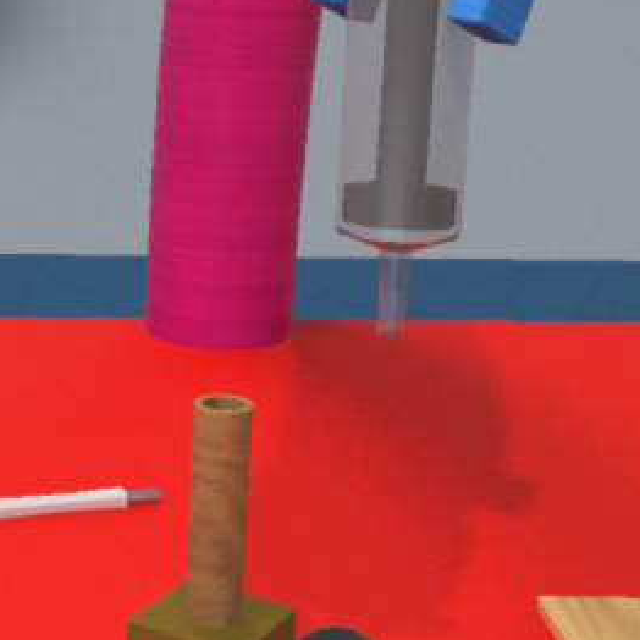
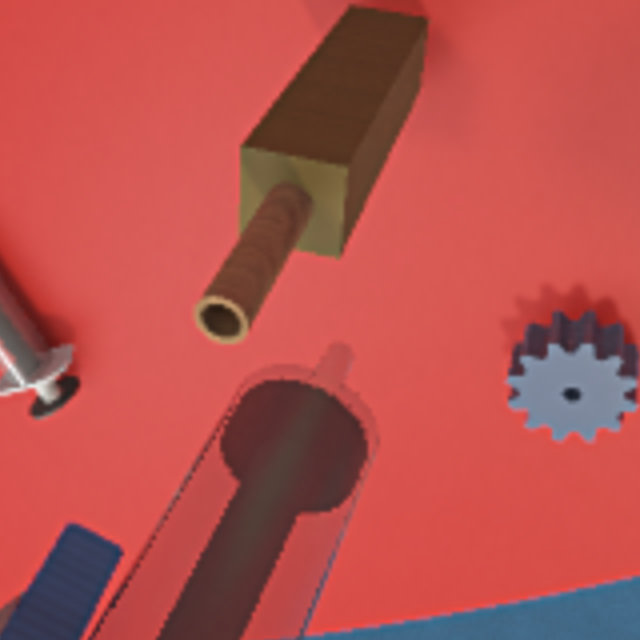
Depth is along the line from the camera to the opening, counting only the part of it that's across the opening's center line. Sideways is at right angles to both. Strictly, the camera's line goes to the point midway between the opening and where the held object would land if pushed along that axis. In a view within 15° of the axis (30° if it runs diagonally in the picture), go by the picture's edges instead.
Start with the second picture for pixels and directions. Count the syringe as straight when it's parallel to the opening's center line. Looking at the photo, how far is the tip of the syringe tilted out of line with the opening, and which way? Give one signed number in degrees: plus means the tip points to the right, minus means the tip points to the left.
3°

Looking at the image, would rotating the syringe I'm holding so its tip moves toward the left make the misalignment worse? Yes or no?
No

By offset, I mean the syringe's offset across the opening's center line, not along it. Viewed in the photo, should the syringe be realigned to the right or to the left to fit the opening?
Left

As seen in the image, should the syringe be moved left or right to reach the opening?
Left

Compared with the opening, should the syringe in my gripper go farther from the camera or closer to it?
It should go farther from the camera.

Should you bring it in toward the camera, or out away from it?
Out away from it

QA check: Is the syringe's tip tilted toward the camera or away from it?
The tip is tilted 2° away from the camera.

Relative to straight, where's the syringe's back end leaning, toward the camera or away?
It's leaning toward the camera.

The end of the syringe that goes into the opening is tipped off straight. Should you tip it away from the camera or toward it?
toward
